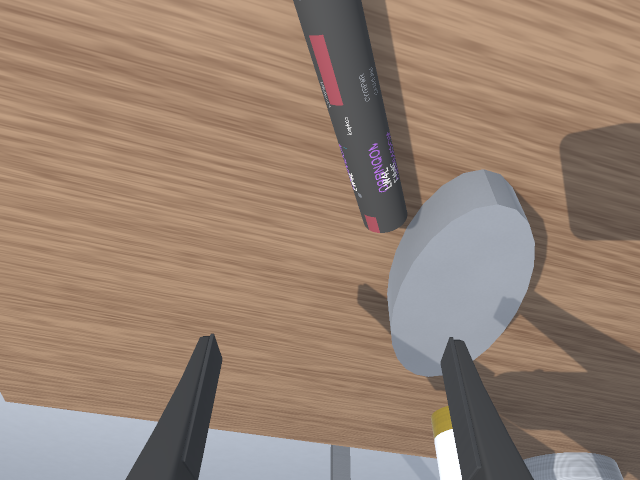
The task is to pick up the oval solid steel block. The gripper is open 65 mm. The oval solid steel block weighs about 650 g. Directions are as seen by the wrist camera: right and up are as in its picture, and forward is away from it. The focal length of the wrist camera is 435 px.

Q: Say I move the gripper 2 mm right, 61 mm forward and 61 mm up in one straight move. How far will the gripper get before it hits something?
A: About 42 mm

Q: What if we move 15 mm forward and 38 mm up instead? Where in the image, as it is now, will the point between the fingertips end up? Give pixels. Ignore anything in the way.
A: (329, 219)

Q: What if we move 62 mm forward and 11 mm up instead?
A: (327, 287)

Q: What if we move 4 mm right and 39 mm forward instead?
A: (339, 322)

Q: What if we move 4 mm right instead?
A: (345, 348)
